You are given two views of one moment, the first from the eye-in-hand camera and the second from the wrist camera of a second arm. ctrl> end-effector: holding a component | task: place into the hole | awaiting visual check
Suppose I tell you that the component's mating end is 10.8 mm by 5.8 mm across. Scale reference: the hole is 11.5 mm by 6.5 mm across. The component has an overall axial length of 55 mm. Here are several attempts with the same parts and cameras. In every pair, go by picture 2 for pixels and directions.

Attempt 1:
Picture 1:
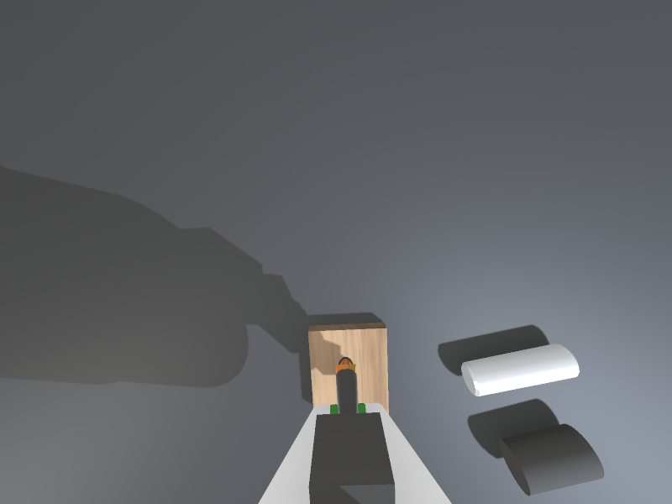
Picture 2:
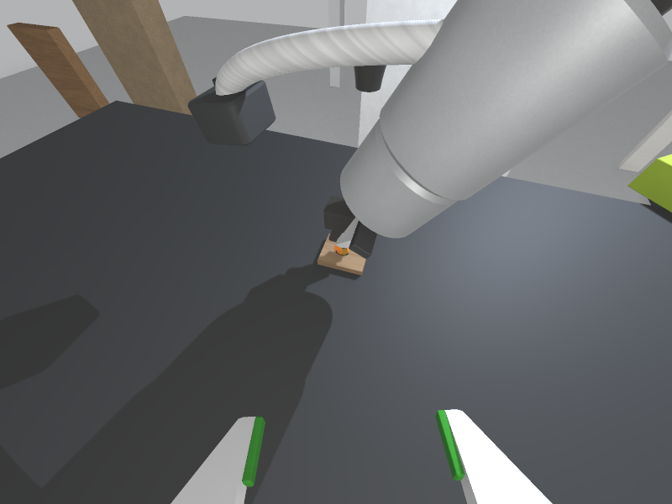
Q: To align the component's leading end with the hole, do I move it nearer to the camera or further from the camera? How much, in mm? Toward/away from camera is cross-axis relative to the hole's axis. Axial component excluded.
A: 0.0 mm
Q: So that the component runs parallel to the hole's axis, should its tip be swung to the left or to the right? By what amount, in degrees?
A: 0.0 degrees
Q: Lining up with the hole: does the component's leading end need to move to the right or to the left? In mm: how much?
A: 0.0 mm
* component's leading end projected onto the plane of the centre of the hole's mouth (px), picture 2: (342, 252)

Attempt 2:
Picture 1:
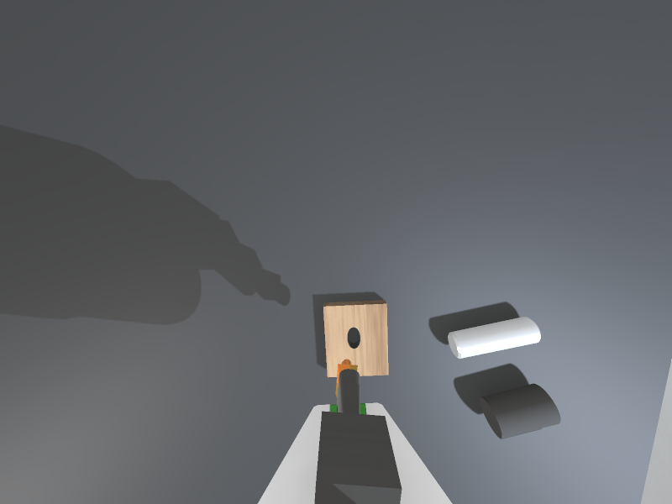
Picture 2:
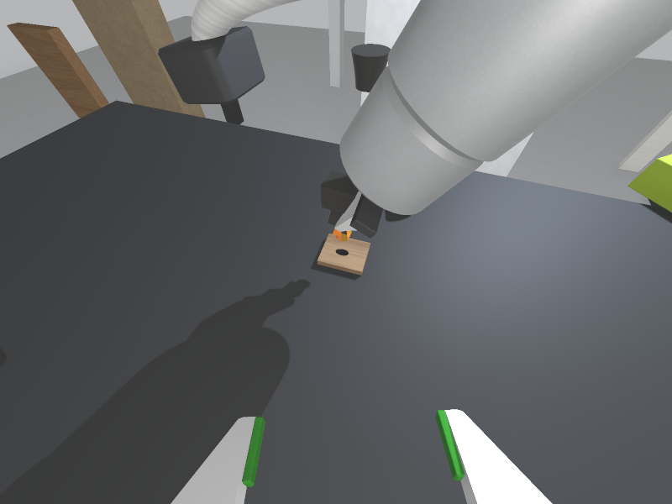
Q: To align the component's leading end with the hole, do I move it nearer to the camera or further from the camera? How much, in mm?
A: 5.0 mm further
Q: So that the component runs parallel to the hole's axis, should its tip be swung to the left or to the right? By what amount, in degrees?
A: 0.0 degrees
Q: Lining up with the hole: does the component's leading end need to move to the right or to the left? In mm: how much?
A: 0.2 mm right
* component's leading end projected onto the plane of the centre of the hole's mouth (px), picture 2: (341, 256)

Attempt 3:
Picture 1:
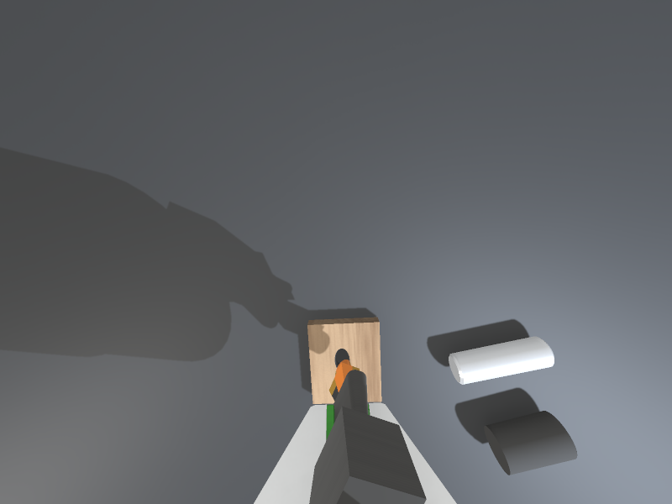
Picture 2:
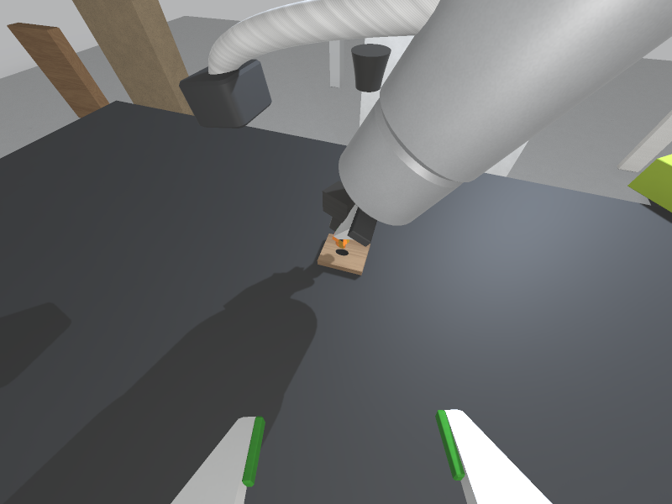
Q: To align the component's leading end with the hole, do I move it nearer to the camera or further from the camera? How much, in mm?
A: 0.6 mm nearer
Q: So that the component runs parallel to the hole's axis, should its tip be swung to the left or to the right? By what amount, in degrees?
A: 1.4 degrees right
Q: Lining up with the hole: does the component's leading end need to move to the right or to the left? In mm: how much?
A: 1.4 mm right
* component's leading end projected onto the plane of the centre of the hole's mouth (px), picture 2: (340, 251)
